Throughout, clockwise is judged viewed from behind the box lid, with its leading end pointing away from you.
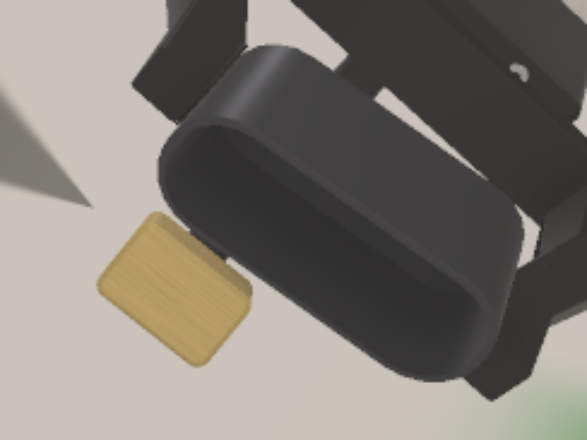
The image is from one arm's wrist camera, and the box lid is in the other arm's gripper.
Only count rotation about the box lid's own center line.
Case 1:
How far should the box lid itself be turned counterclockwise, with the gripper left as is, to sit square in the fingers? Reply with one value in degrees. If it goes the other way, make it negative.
7.7
